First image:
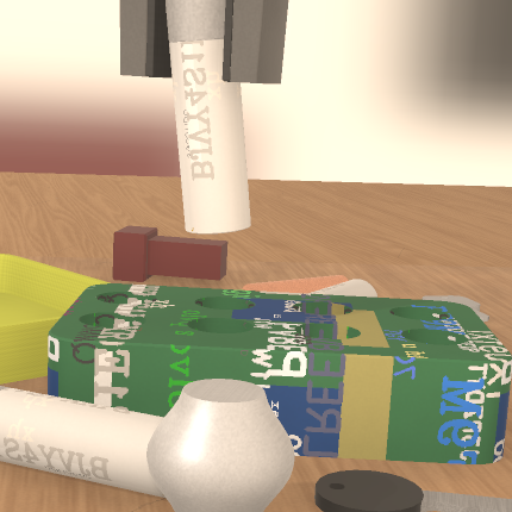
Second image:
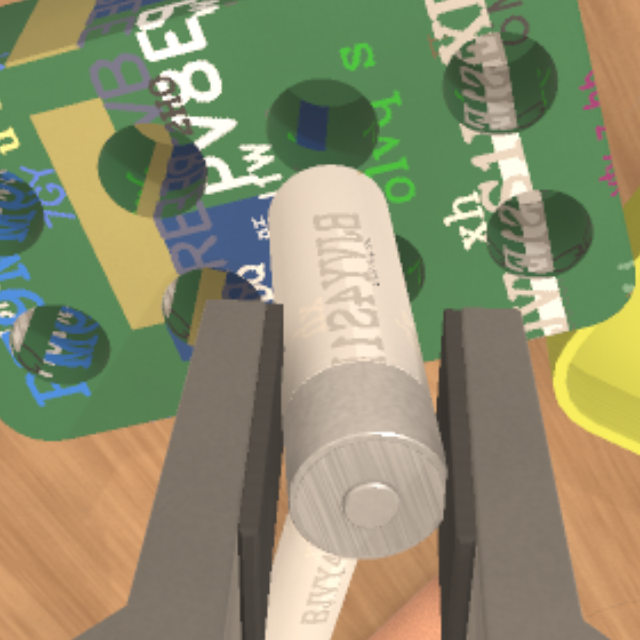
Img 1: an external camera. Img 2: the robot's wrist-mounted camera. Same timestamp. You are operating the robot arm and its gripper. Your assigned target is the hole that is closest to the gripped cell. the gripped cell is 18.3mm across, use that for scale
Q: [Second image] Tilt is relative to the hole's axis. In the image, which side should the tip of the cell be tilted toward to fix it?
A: Right

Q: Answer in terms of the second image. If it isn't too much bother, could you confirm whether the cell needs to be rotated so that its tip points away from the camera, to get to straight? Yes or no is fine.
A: No

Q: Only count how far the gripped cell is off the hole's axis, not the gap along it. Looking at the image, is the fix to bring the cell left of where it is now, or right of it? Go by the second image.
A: The fix is to bring it left.

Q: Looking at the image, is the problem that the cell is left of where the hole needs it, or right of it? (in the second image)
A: It's right of it.

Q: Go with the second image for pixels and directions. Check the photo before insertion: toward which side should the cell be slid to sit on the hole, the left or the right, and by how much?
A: The left, 2.0 mm
